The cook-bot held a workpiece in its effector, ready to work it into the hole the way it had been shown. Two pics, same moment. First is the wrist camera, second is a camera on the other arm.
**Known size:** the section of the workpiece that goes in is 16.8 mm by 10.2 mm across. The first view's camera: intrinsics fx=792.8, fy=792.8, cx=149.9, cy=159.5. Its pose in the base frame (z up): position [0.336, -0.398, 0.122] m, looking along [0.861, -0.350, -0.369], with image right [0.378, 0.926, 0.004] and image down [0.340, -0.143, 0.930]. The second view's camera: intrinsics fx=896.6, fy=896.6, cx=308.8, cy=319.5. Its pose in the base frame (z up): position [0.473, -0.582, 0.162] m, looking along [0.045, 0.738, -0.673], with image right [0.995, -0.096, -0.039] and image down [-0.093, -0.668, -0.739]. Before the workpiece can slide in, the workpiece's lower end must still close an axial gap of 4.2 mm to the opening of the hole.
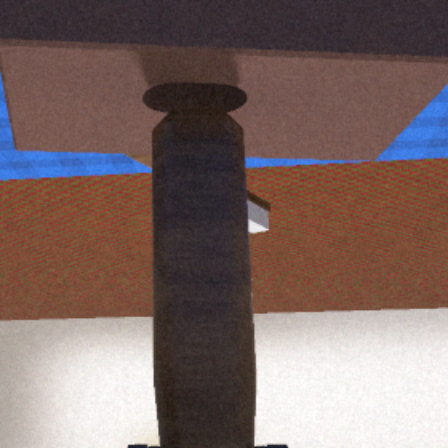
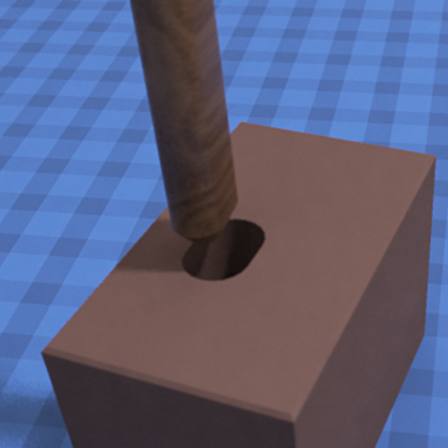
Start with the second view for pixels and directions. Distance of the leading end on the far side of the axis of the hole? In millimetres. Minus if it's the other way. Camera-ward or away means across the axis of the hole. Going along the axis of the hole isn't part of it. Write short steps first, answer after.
The second view: leading end at (207, 228), hole at (224, 248)
The first view: leading end at (197, 112), hole at (194, 99)
Let g be the gap along the axis, d the offset away from the second view's camera, and s the offset to the right in the second view
s ≈ -2.6 mm
In the second view it looks 4.2 mm out along the axis: 0.8 g + 0.61 d + 0.01 s = 4.2
In the first view it looks 0.4 mm across the axis (right is positive): 0.93 d + 0.38 s = 0.4
Solving: g = 4.1 mm, d = 1.5 mm
So: 1.5
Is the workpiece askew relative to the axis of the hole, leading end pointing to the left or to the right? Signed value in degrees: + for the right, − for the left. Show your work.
Leading end at (207, 228)
30 mm back along its center line: (186, 86)
If it were straight, that would be at (187, 86)
The difference has a component of 1.5 px to the left
At about 5.89 px/mm, that's 1.5 / 5.89 = 0.3 mm
Its back end leans asin(0.3 / 30) = 1° that way, so its leading end points to the right
So: 1
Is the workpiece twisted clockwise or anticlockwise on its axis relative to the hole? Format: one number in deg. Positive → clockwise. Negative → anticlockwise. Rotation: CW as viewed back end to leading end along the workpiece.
-4
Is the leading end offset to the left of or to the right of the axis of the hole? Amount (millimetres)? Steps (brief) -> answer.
Leading end at (207, 228), hole at (224, 248)
Gap along the axis ≈ 4.2 mm
Pushed straight in, it lands at (210, 245)
Its miss has a component of 13.4 px to the left
Scale that way ≈ 5.13 px/mm
Offset = 13.4 / 5.13 = 2.6 mm
So: Left, 2.6 mm
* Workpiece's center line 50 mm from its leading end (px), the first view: (205, 392)
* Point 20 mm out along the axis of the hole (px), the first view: (197, 198)
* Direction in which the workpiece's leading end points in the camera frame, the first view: [0.00, -0.93, 0.38]
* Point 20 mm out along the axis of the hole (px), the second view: (212, 160)
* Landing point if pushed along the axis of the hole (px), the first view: (196, 92)
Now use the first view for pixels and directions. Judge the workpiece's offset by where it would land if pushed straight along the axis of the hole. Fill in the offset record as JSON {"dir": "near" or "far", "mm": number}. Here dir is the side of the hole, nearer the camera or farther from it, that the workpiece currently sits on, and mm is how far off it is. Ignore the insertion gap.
{"dir": "near", "mm": 3.0}
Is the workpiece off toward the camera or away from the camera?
toward the camera
